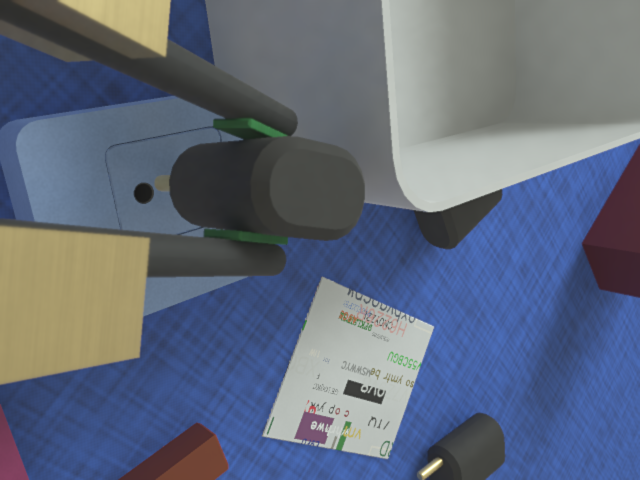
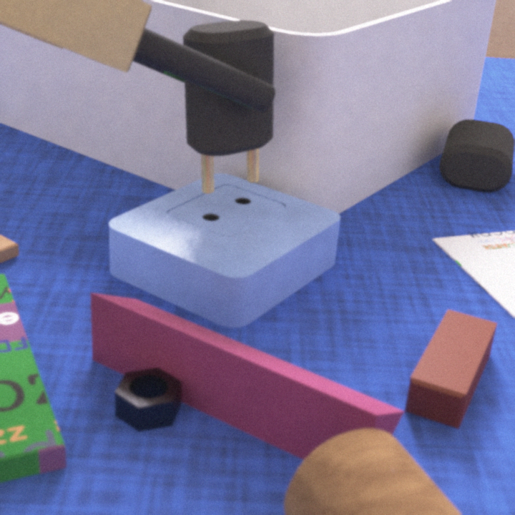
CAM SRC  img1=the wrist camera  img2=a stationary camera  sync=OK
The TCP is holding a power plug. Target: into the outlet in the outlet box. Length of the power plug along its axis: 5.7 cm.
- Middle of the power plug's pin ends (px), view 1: (192,187)
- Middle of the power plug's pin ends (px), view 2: (230,186)
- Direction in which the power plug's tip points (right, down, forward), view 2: [0.00, 0.91, 0.42]

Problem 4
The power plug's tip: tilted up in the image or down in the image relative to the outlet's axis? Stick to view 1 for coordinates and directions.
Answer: Down

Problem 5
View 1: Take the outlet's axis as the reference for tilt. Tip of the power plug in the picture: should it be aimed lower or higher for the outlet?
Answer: higher

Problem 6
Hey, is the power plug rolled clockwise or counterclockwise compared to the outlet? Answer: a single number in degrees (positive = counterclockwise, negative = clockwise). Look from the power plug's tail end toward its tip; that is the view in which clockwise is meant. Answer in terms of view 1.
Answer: -20

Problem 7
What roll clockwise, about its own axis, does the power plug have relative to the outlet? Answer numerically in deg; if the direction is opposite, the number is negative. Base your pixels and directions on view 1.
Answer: 20
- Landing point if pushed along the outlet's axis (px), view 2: (229,208)
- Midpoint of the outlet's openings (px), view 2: (227,208)

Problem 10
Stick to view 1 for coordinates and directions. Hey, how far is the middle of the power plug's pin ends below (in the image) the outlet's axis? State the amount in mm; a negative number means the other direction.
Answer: 0
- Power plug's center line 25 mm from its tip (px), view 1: (239,188)
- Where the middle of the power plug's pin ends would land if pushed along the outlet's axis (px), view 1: (177,185)

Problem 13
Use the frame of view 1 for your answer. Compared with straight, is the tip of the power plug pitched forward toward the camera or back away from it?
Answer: The tip is pitched back away from the camera.

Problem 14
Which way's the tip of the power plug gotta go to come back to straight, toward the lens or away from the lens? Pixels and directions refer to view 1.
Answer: Toward
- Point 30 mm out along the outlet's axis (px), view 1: (229,195)
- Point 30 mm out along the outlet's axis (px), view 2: (231,130)

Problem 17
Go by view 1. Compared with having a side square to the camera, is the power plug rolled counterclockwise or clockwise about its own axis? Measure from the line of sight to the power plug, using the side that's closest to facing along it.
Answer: Clockwise
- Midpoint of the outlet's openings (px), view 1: (174,185)
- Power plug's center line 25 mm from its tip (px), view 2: (229,119)

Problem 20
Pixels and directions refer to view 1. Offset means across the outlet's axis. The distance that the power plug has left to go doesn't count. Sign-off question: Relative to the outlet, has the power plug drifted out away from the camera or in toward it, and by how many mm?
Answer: Out away from the camera, 1 mm

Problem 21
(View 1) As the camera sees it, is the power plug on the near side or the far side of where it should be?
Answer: the far side

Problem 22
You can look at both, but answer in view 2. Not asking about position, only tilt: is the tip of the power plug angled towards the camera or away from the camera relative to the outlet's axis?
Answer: Towards

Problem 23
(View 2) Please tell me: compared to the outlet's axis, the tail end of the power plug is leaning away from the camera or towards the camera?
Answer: Away
